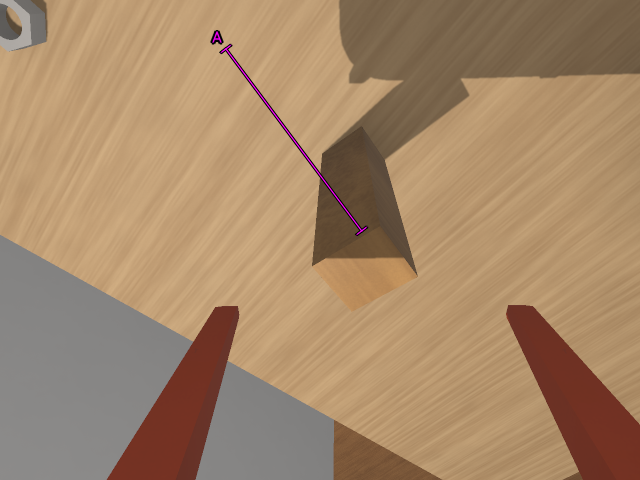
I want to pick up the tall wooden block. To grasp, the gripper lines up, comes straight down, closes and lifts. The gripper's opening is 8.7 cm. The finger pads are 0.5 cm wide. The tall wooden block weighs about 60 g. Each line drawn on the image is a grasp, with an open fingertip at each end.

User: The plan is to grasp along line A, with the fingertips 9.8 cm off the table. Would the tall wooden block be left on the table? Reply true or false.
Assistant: true

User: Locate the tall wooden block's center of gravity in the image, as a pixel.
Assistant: [357, 199]
